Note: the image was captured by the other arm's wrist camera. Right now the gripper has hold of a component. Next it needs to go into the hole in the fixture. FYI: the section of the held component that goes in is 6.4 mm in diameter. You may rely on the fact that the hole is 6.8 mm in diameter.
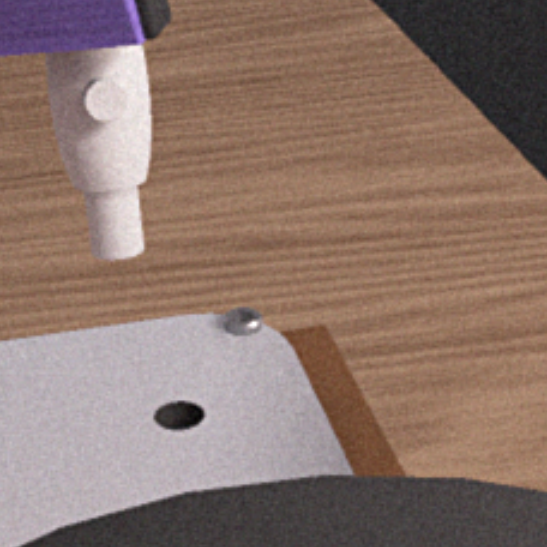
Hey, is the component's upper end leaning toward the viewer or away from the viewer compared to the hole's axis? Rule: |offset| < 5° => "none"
away

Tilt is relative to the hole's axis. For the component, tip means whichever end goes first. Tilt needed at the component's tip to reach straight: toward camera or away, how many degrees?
Away, 12°

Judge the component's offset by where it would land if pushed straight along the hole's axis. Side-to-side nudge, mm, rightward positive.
6.0 mm

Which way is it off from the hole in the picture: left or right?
Left

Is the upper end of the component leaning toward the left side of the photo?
Yes

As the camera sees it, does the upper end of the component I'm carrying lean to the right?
No

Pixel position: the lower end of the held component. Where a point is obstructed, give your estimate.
(118, 252)

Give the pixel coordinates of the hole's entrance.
(179, 415)

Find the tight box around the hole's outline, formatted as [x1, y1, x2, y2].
[153, 401, 204, 430]

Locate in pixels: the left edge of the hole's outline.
(153, 417)

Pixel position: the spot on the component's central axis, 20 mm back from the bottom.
(98, 89)

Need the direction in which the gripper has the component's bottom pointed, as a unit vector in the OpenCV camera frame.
[0.09, 0.93, 0.35]
